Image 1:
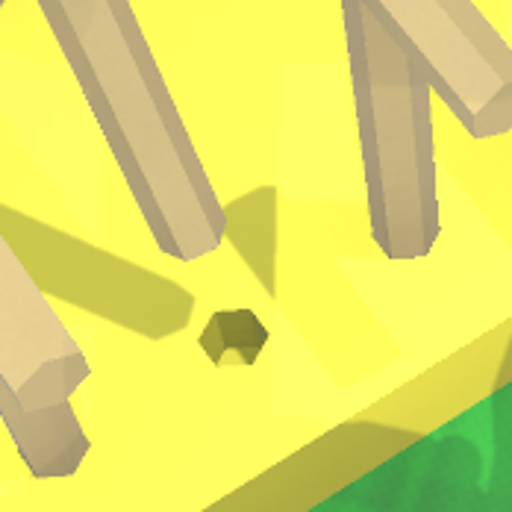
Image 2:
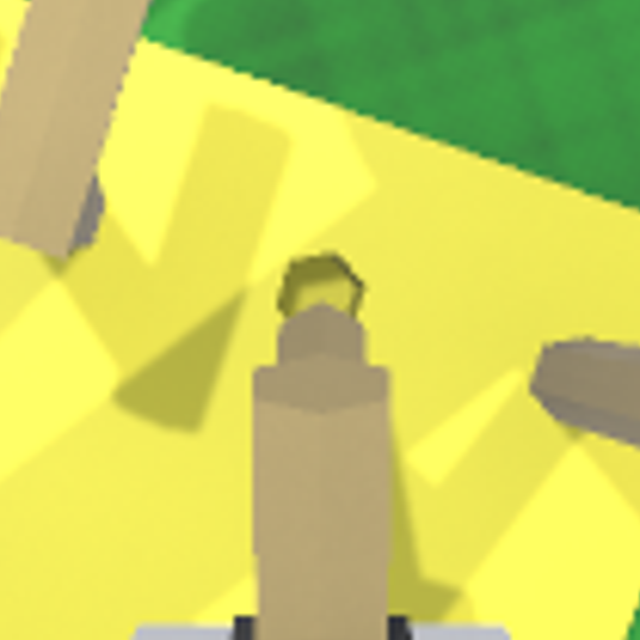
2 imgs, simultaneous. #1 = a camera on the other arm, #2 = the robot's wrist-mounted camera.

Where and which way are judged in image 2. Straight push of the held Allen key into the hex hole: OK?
Not yet. Tilt the held Allen key's rear end 5° right and 19° up in the image, pivoting on its tip. Twist it 19° clockwise, as seen from its rear end. Shift the held Allen key 1.8 mm right and 4.6 mm up in the image. Then push it straight in.
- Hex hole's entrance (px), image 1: (233, 337)
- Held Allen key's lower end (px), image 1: (195, 238)
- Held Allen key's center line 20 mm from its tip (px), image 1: (141, 125)
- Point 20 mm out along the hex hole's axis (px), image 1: (213, 266)
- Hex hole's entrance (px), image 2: (320, 295)
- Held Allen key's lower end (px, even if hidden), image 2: (321, 344)
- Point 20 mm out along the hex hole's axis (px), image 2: (339, 297)
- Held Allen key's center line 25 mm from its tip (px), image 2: (321, 445)
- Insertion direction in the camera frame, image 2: [-0.09, -0.13, 0.99]
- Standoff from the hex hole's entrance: 20.2 mm
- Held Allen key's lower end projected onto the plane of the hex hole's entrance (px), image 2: (304, 338)
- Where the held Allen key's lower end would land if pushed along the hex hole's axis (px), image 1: (216, 311)

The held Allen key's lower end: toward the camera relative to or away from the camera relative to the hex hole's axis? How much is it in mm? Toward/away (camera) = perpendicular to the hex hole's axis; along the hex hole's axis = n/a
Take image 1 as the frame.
Away, 4.8 mm

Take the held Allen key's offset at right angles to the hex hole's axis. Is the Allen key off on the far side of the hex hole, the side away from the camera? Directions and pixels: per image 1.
Yes
